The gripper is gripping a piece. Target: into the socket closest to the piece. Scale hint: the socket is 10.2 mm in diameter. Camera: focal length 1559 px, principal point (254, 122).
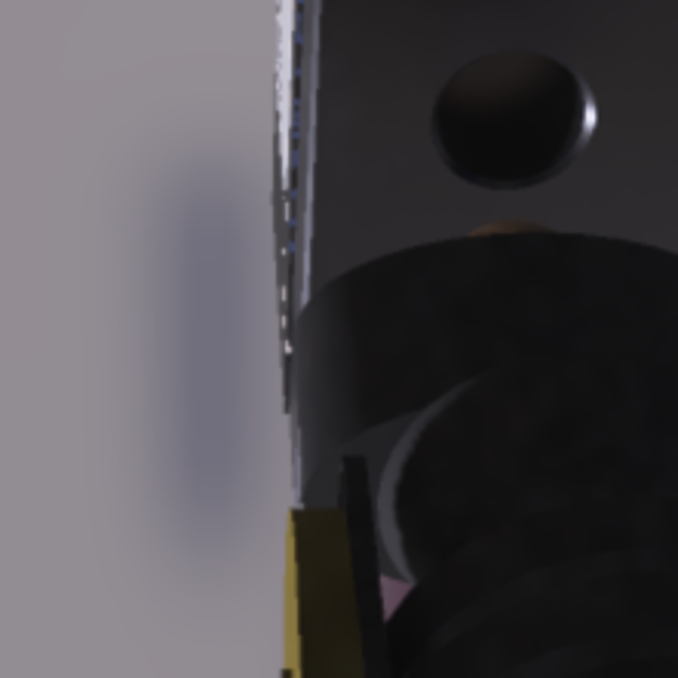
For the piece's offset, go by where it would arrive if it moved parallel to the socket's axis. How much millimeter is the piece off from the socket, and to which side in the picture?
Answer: 3.0 mm to the left
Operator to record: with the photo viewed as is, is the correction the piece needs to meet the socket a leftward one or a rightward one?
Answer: Rightward
